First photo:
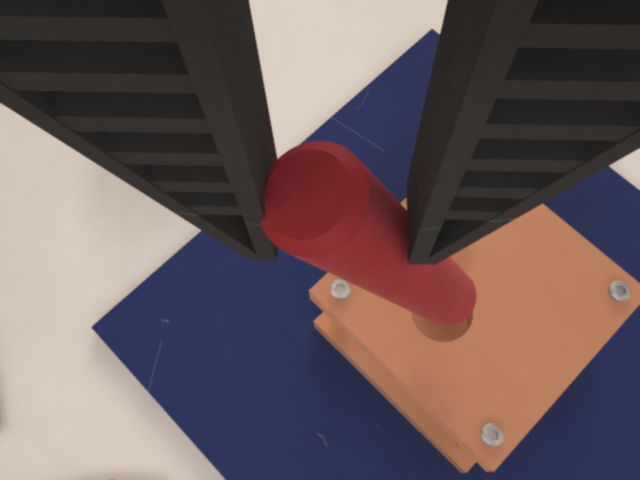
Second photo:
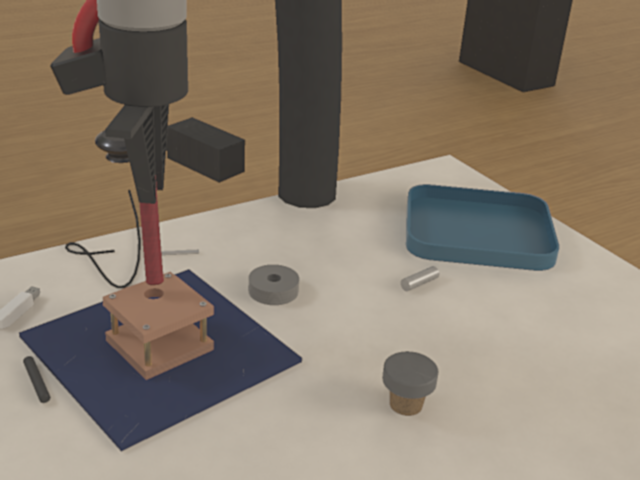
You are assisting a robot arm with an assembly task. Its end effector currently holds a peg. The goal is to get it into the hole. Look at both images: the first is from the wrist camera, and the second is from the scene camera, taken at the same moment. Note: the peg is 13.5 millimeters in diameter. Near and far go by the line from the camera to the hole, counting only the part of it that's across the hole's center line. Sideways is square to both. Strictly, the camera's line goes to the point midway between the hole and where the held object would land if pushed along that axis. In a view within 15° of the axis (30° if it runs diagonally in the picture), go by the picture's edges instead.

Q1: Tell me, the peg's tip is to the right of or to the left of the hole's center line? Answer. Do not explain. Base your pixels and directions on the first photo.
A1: Left
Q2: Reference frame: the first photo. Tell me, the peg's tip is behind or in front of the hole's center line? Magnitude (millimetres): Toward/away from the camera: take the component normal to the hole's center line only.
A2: Behind, 1.0 mm
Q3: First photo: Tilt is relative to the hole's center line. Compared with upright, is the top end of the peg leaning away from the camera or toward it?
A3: toward
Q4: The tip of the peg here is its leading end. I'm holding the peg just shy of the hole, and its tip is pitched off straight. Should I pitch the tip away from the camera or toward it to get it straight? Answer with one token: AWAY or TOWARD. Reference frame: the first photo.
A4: TOWARD
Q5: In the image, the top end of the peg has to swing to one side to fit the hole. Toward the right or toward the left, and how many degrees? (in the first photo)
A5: Toward the right, 12°
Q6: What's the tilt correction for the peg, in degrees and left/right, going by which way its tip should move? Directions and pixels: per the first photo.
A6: 12° left
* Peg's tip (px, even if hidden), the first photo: (447, 296)
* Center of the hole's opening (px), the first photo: (442, 311)
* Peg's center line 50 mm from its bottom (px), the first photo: (391, 255)
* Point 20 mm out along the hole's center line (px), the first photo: (456, 288)
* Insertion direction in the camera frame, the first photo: [0.01, 0.34, 0.94]
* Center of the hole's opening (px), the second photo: (153, 293)
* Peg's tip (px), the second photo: (155, 283)
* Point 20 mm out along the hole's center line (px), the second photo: (152, 271)
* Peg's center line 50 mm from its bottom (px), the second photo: (149, 218)
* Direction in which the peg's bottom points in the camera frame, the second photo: [0.04, 0.98, 0.18]
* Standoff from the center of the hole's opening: 9.1 mm
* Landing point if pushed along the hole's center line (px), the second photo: (155, 293)
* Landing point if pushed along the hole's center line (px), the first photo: (441, 306)
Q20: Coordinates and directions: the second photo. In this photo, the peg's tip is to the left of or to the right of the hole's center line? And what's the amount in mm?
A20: Right, 1.2 mm
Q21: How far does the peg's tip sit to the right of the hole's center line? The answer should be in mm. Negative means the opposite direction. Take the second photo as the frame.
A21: 1.2
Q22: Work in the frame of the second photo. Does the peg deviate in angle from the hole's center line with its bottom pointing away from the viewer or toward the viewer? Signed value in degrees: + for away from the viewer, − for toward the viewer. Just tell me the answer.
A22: -21
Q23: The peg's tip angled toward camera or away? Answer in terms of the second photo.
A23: toward
